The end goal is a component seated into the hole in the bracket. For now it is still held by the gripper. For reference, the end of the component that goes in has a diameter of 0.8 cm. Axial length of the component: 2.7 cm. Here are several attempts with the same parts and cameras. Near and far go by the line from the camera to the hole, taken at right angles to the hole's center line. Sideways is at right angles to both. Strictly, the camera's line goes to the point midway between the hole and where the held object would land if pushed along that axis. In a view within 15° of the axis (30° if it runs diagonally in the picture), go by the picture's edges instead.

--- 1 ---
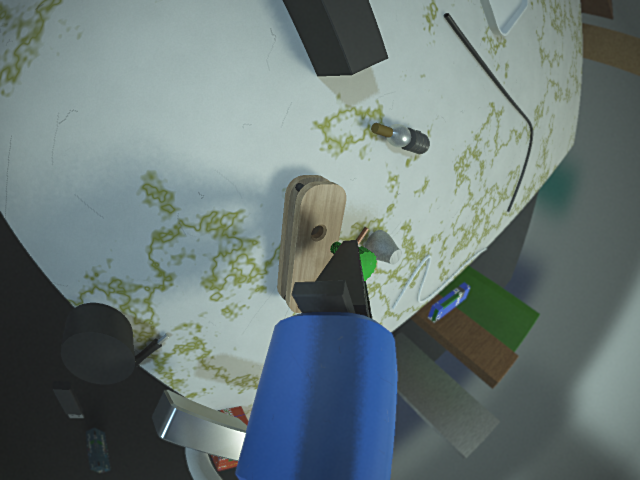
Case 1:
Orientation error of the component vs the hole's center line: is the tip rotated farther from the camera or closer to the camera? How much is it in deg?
farther, 4.2°
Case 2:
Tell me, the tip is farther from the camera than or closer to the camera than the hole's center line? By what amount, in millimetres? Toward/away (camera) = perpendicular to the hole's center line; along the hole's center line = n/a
farther, 7.9 mm
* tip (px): (335, 247)
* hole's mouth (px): (318, 232)
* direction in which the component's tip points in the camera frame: [-0.50, -0.39, 0.77]

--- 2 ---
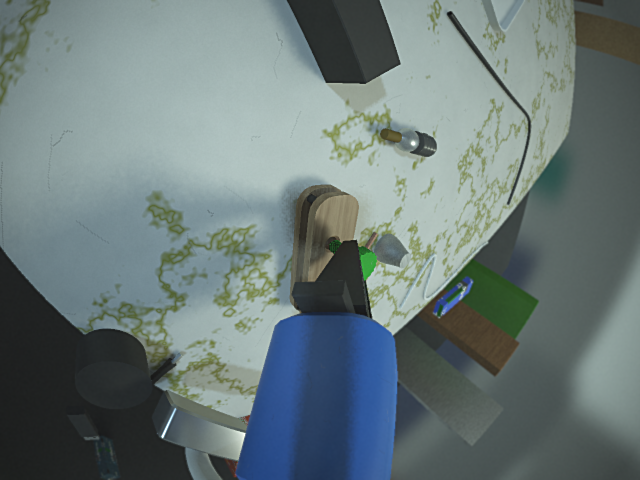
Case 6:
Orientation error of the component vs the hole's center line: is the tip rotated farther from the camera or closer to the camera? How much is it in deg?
farther, 0.4°
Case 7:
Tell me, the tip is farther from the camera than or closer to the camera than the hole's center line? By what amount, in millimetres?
0.0 mm
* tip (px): (333, 245)
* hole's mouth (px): (332, 244)
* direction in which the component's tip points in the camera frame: [-0.56, -0.44, 0.71]

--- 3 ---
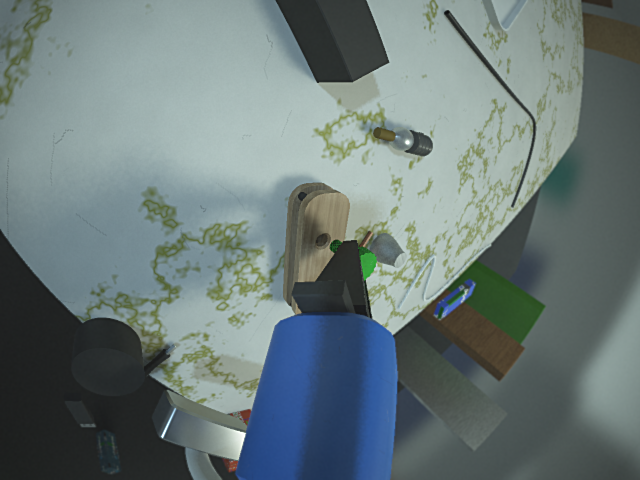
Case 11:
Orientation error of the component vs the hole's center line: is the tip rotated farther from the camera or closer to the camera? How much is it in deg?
0.0°
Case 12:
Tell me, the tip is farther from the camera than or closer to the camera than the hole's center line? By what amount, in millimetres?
farther, 2.8 mm
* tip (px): (334, 245)
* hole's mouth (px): (323, 241)
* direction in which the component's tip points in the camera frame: [-0.52, -0.45, 0.72]

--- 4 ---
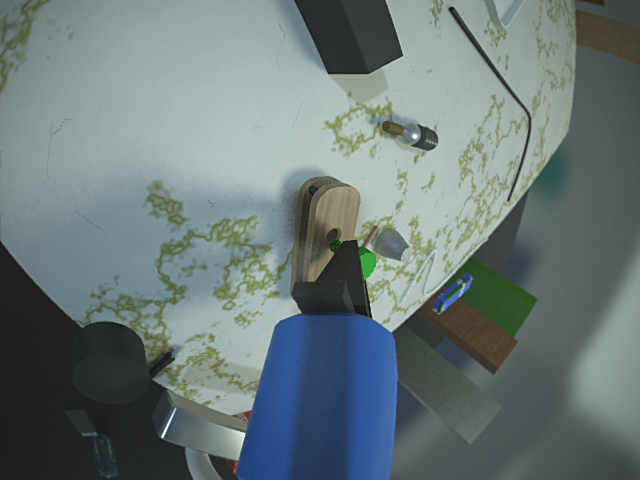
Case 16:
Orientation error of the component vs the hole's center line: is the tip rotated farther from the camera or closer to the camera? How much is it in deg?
farther, 2.1°
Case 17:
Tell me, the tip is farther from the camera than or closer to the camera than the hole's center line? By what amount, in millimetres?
farther, 2.9 mm
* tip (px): (334, 245)
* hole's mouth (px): (333, 236)
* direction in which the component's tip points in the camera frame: [-0.52, -0.45, 0.72]

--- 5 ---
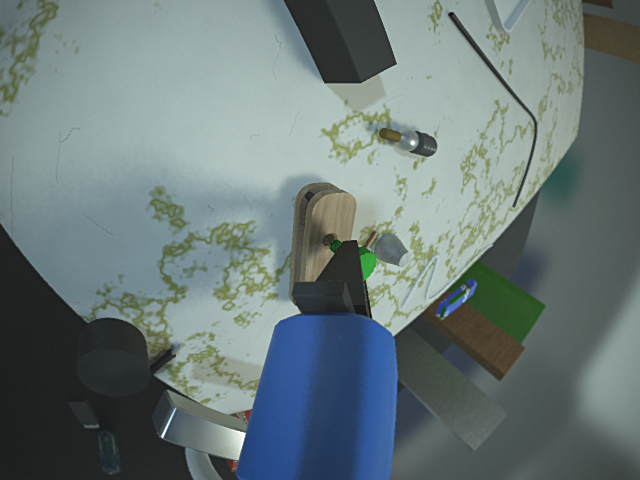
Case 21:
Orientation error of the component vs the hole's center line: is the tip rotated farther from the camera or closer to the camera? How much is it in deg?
0.0°
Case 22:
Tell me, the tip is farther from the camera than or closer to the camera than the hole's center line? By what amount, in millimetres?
0.0 mm
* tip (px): (334, 245)
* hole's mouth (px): (329, 241)
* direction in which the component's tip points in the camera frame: [-0.52, -0.45, 0.72]
